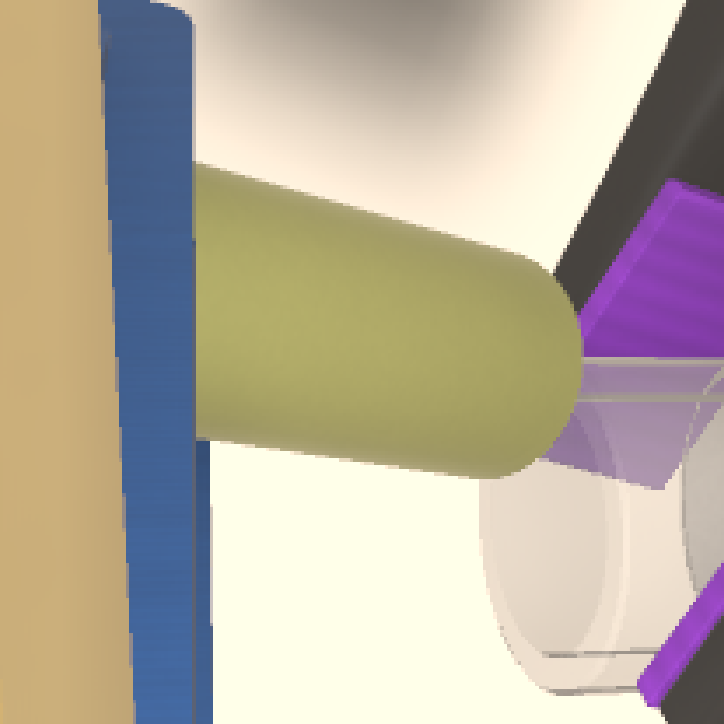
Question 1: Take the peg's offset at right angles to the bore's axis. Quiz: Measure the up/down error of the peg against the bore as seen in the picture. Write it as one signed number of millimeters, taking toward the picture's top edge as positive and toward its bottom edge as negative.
+12 mm
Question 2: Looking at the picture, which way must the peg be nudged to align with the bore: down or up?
Down
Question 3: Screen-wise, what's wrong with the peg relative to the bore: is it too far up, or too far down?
It's too far up on the screen.
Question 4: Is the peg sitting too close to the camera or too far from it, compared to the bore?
Too close
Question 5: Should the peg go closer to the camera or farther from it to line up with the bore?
Farther
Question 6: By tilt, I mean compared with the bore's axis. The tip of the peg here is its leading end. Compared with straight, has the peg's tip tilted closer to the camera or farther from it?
Farther from the camera.
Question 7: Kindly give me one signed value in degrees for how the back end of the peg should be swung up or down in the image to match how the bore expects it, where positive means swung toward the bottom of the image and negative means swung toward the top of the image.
+6°
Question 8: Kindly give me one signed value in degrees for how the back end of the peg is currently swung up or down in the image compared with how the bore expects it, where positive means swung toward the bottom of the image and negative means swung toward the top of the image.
-6°
